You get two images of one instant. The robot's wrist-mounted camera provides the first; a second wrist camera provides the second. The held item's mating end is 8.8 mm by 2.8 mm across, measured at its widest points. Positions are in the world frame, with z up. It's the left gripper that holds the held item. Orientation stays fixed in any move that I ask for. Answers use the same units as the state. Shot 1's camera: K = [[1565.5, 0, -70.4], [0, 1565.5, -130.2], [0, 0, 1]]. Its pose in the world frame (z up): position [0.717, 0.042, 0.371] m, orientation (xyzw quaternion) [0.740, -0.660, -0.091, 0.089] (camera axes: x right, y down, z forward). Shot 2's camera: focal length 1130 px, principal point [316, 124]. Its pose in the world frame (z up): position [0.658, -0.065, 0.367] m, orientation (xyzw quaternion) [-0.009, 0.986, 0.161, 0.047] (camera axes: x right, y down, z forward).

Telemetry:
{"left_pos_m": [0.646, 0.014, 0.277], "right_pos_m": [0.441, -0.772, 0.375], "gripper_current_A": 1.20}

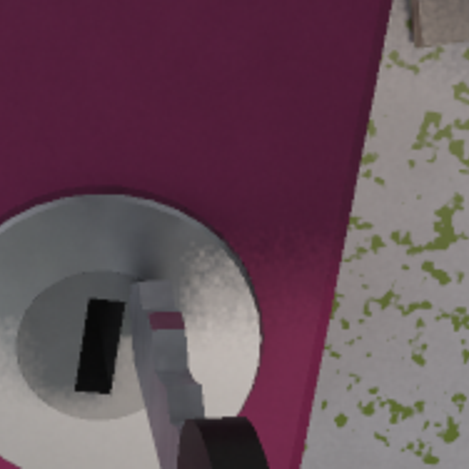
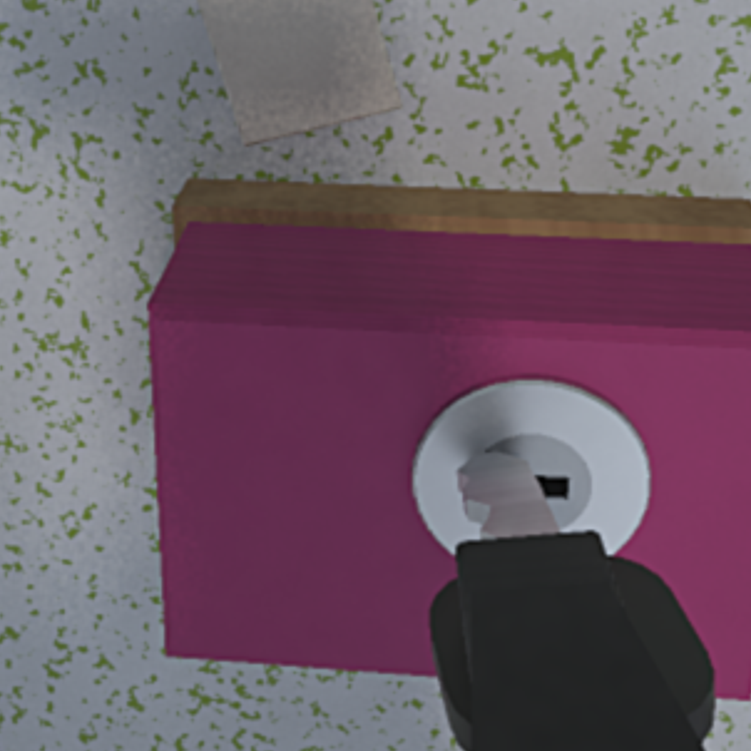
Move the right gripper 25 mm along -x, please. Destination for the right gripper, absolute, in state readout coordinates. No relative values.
[0.416, -0.772, 0.375]
